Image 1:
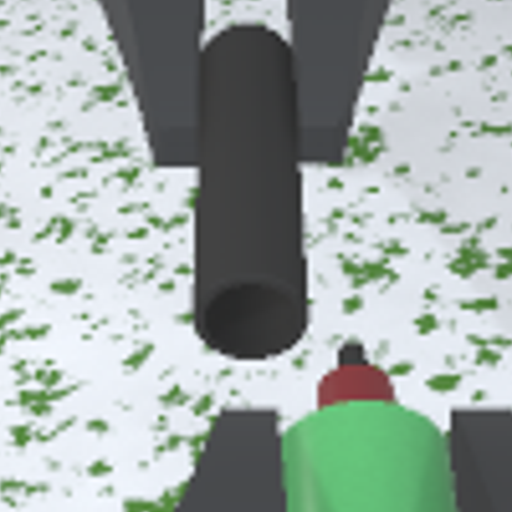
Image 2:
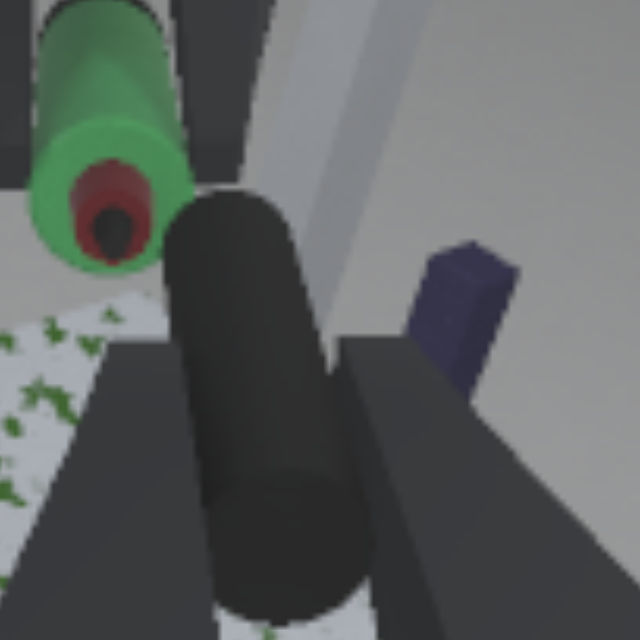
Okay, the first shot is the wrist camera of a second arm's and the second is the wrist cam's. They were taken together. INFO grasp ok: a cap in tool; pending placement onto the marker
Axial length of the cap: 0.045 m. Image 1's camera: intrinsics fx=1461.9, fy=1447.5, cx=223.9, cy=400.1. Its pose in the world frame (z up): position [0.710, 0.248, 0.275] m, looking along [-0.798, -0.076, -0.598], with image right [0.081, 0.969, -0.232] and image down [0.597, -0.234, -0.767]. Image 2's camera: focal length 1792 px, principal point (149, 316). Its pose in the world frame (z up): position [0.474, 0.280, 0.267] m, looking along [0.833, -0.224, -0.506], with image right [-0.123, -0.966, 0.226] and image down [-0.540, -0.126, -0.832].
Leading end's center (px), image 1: (250, 320)
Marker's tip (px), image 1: (351, 349)
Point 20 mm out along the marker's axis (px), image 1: (340, 209)
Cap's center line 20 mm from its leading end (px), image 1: (249, 192)
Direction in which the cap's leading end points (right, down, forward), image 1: [0.00, 0.70, -0.71]
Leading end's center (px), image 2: (227, 250)
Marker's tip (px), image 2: (114, 247)
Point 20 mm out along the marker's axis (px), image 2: (120, 341)
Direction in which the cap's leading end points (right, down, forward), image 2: [-0.04, -0.43, 0.90]
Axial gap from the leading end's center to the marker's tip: 3 mm
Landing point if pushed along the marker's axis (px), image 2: (224, 237)
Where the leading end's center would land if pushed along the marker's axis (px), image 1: (251, 344)
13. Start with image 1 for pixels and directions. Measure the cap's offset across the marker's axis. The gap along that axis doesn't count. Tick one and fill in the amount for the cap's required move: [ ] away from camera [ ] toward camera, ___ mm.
Away from camera, 1 mm
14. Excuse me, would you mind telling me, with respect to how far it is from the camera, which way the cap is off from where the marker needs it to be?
Too near the camera
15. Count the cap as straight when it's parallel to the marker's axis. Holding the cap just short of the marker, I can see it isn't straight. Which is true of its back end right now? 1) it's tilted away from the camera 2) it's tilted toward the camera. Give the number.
1
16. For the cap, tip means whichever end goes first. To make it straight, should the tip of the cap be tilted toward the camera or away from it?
The tip should be tilted 3° away from the camera.
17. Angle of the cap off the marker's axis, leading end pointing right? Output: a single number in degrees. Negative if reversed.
0
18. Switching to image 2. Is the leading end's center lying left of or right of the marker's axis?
Right
